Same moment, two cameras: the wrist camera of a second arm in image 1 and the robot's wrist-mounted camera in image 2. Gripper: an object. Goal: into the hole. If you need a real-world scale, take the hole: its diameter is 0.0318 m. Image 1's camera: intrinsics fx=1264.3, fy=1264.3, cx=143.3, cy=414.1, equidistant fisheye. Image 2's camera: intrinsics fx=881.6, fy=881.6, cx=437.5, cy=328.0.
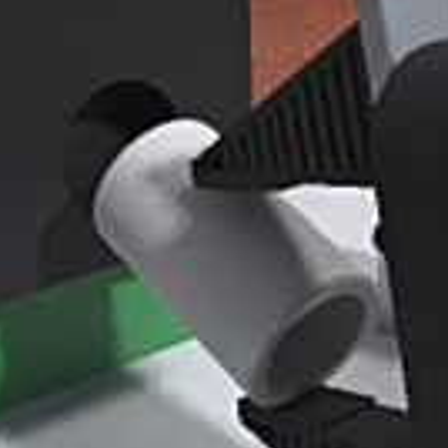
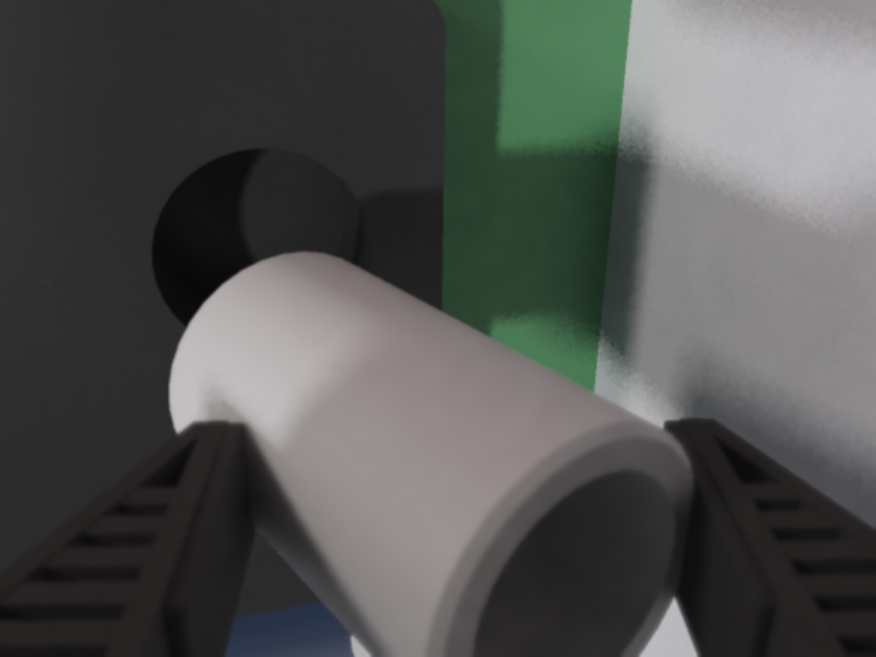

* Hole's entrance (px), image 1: (122, 149)
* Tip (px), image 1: (158, 185)
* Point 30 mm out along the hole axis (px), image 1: (203, 185)
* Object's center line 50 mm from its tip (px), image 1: (312, 340)
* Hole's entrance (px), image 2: (265, 255)
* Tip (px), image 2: (290, 372)
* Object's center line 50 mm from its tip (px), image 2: (571, 589)
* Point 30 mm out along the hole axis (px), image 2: (297, 340)
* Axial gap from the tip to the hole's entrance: 24.1 mm
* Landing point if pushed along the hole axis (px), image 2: (266, 300)
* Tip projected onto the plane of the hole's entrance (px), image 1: (95, 155)

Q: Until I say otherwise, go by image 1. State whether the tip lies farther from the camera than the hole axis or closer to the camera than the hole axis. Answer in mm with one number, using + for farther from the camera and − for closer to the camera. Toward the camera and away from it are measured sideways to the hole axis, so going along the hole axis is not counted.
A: -6.0

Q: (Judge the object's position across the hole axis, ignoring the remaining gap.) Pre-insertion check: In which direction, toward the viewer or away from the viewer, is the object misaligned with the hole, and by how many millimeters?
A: Toward the viewer, 6.0 mm

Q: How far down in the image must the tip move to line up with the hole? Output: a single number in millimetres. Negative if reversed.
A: -3.7

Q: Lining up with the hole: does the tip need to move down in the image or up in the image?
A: Up

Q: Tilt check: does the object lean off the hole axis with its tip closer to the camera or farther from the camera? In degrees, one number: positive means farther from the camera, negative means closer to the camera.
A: -12

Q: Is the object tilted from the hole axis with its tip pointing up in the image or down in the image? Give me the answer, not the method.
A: Up

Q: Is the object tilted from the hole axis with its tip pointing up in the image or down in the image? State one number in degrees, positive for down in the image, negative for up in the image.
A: -16

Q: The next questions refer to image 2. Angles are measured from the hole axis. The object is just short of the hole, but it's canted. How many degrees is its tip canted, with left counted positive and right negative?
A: +19°

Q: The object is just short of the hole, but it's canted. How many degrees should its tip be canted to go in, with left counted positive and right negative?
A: -19°
